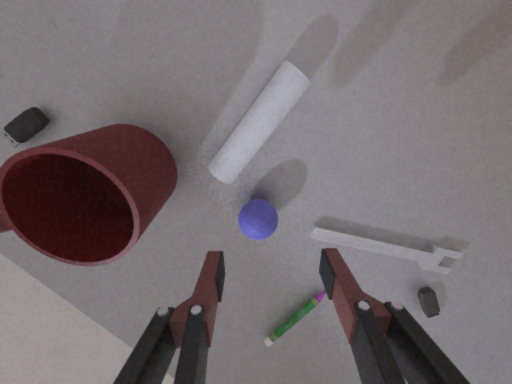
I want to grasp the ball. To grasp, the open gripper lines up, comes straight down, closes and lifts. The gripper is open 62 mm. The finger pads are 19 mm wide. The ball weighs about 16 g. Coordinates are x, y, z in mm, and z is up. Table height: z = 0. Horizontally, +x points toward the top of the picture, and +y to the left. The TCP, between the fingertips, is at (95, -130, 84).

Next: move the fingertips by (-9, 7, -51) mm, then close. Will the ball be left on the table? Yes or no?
Yes

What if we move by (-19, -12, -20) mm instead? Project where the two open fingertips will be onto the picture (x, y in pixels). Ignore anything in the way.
(244, 264) and (325, 262)

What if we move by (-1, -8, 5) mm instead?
(236, 268) and (334, 266)

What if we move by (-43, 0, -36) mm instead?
(231, 272) and (303, 270)

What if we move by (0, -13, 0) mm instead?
(244, 262) and (339, 259)
